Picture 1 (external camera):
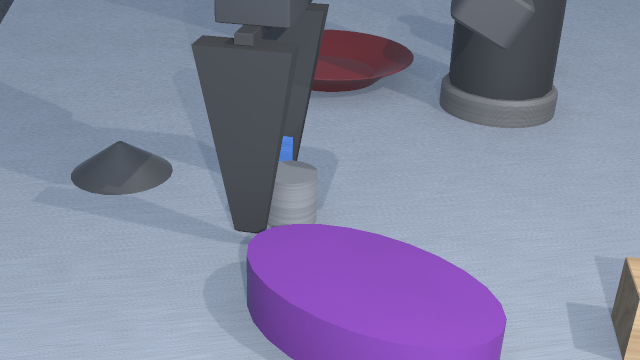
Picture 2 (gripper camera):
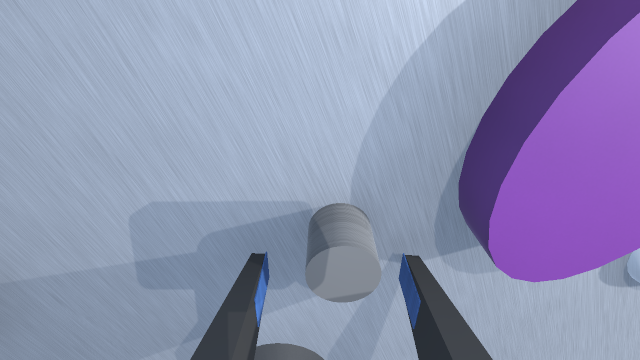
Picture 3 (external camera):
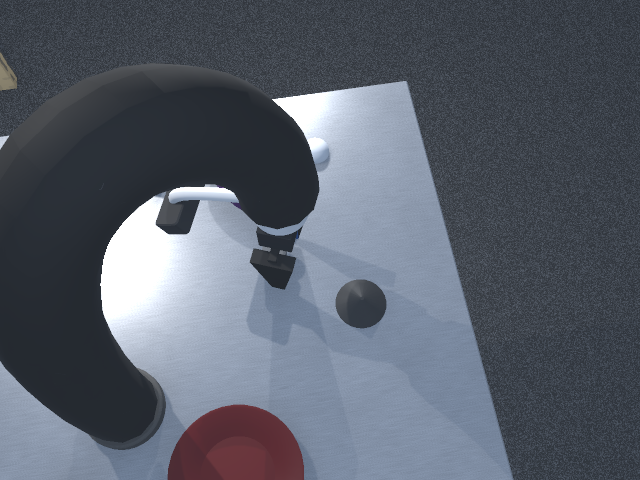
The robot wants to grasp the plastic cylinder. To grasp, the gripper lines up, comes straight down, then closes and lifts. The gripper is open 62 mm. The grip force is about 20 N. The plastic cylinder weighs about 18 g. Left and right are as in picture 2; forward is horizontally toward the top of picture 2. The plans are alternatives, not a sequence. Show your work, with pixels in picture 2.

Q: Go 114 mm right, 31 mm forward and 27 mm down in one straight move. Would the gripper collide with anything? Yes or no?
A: Path of the gripper's tip: (334, 265) to (565, 180)
Height above the table: 8 mm to -18 mm
After 21 mm, a finger hits the plastic cylinder at (306, 277).
Answer: Yes

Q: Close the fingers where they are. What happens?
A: Open fingertips: (268, 264) and (400, 266)
Their height above the table: 8 mm
Way in: clear.
The fingers overlap it by 21 mm from their tips.
Width at the pads: 27 mm
Once gripped, the pads press on it about 15° from head-on.
Weight: about 18 g
Center of mass: (341, 250), 11 mm horizontally from the middle of where it's gripped
The pads can hold that.
Answer: It's held firmly, and lifts cleanly.
